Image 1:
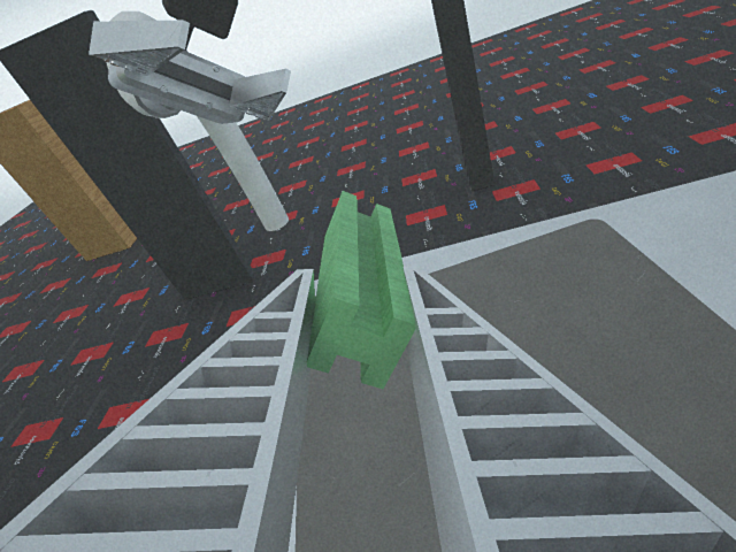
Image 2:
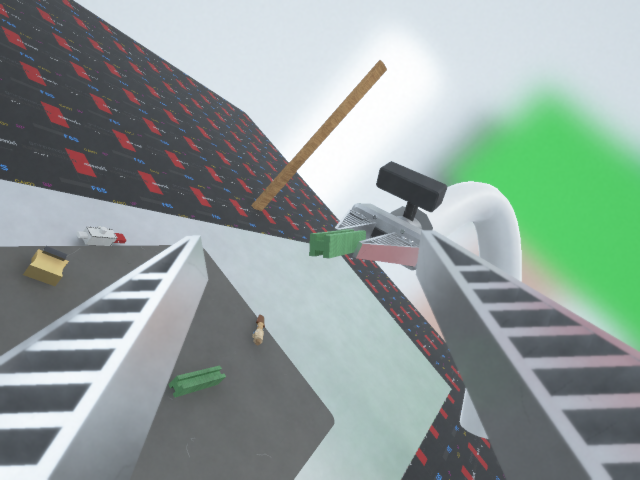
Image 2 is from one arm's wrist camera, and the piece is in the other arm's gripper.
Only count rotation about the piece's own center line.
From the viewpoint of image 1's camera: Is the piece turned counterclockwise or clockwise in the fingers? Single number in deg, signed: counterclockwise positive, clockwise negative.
-23
